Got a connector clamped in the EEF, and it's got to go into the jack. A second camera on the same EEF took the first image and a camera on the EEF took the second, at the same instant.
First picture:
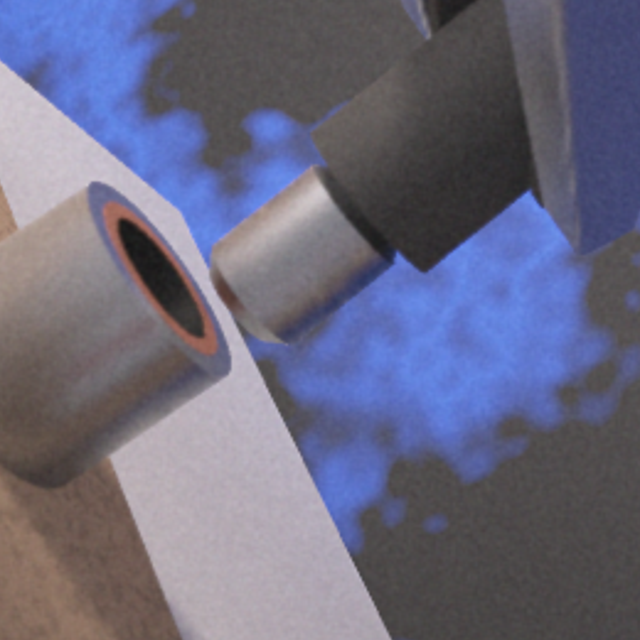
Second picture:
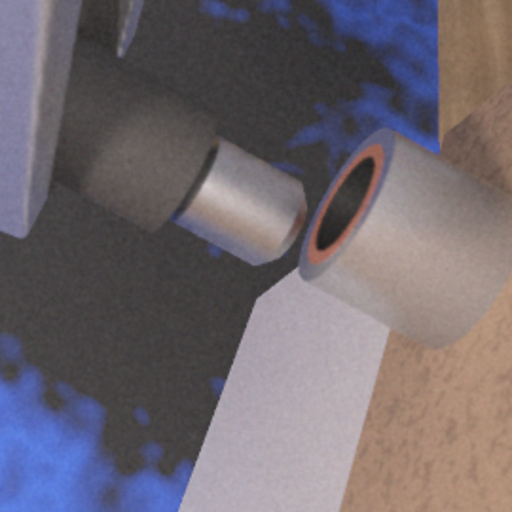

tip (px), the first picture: [239, 305]
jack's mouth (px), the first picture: [161, 278]
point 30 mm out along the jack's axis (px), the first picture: [479, 65]
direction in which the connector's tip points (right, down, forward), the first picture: [-0.78, 0.63, -0.03]
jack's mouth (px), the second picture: [344, 203]
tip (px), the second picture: [287, 229]
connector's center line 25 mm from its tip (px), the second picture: [96, 124]
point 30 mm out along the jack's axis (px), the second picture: [96, 66]
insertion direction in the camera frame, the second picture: [0.88, 0.48, 0.03]
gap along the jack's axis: 2 mm
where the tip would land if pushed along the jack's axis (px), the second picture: [303, 238]
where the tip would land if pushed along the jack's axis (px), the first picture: [219, 319]
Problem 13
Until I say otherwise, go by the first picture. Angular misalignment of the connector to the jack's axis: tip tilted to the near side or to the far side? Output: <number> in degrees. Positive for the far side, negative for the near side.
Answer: 2
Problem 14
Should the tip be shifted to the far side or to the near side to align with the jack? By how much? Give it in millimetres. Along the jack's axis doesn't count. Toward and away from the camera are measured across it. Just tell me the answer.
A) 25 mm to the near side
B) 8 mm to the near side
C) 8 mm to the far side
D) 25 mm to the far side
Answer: B
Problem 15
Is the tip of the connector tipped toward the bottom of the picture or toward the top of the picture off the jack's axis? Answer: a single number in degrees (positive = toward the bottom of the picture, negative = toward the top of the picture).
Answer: 5
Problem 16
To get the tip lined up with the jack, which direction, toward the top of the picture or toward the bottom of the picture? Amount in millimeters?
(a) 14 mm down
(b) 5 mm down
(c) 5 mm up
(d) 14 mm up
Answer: c
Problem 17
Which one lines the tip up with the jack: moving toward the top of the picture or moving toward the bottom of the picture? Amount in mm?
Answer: up, 5 mm
